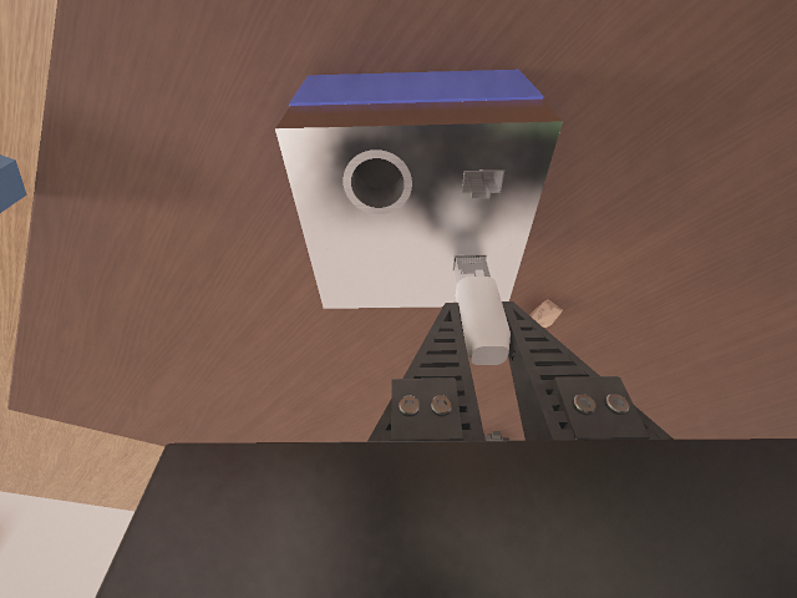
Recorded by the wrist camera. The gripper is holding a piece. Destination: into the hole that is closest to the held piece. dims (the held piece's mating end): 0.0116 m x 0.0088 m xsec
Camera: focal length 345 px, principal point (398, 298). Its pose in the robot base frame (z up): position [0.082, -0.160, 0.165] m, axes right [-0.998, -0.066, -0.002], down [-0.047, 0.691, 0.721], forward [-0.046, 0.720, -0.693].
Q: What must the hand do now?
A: It's lined up and straight, so push it straight in.
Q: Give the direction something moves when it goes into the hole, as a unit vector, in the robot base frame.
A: [0.00, 0.00, -1.00]
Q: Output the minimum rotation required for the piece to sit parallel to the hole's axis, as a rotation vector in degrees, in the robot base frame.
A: [0, 0, 0]
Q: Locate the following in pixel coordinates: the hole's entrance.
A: (469, 262)
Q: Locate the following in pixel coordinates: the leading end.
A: (469, 263)
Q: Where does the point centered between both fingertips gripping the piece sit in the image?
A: (478, 306)
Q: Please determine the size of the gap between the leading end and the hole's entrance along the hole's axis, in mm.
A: 0.1 mm
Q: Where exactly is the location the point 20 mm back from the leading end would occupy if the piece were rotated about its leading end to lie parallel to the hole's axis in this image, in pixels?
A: (477, 298)
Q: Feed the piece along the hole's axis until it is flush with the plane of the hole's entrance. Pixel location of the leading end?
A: (469, 262)
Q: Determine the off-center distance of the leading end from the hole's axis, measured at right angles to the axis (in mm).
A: 0.0 mm
